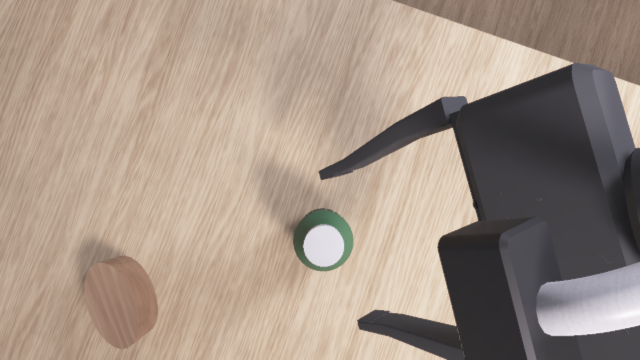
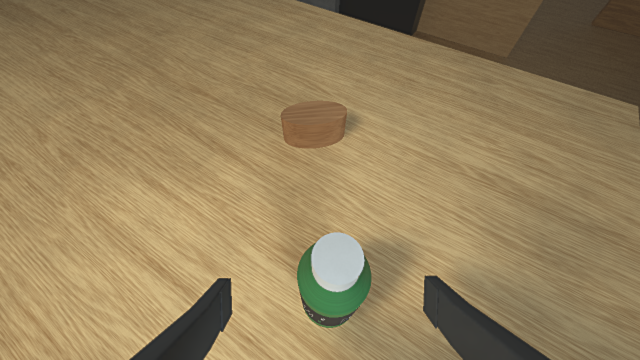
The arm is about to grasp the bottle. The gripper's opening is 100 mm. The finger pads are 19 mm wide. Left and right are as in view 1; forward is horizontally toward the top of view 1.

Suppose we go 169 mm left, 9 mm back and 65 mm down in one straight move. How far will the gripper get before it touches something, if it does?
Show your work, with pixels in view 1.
Path of the gripper's tip: [348, 245] to [151, 247]
Height above the table: 98 mm to 33 mm
Nothing is in the way.
Answer: All the way
